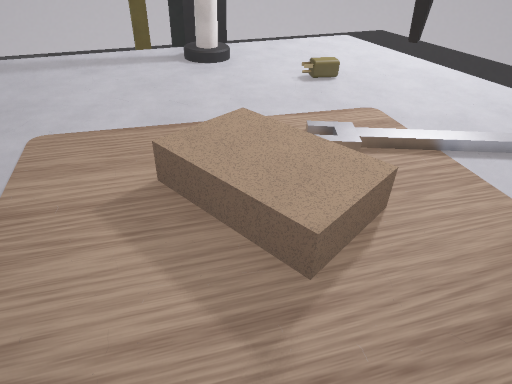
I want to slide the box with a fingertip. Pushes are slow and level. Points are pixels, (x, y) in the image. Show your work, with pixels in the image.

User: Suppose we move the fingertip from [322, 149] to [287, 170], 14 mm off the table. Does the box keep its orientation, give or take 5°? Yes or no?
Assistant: Center of mass: [269, 174]
Looking along the push, its line passes 2 mm left of the center of mass.
That leaves almost no lever to turn it.
Answer: Yes
